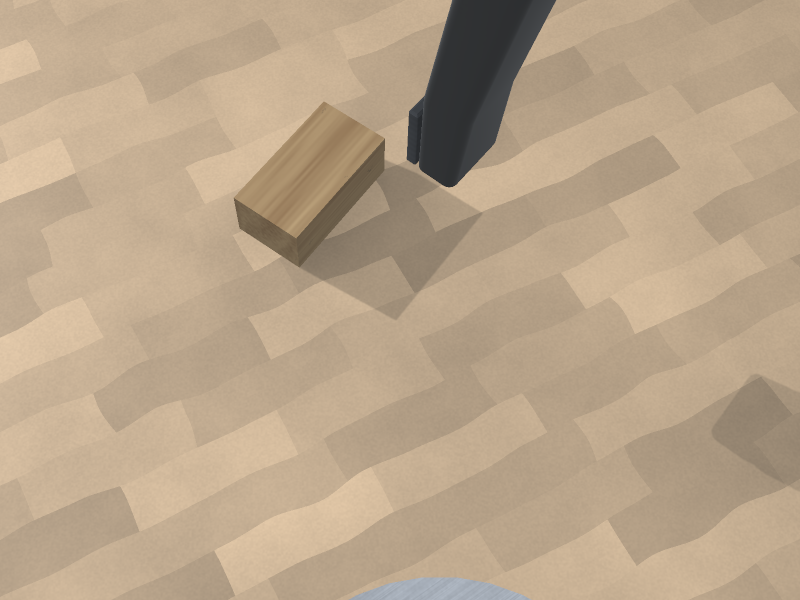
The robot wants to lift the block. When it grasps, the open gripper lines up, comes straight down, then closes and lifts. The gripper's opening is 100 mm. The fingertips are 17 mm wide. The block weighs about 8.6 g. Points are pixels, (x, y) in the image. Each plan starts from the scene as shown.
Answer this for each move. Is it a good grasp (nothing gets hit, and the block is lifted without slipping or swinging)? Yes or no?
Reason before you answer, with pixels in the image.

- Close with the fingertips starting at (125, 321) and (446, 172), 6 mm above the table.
Way in: clear.
The fingers overlap it by 10 mm from their tips.
They meet a corner or a slope.
That's too steep for friction to hold.
Answer: No

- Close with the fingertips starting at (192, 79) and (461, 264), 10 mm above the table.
Way in: clear.
The fingers overlap it by 7 mm from their tips.
Width at the pads: 22 mm
Once gripped, the pads press on it head-on.
Weight: about 8.6 g
Center of mass: (311, 183), 5 mm horizontally from the middle of where it's gripped
The pads can hold that.
Answer: Yes

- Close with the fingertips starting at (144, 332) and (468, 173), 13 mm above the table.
Way in: clear.
The fingers overlap it by 4 mm from their tips.
They meet a corner or a slope.
That's too steep for friction to hold.
Answer: No

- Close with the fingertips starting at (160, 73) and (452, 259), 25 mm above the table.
Way in: clear.
Between the pads: nothing. They close 9 mm short of it.
Answer: No

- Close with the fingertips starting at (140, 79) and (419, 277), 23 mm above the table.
Way in: clear.
Between the pads: nothing. They close 7 mm short of it.
Answer: No
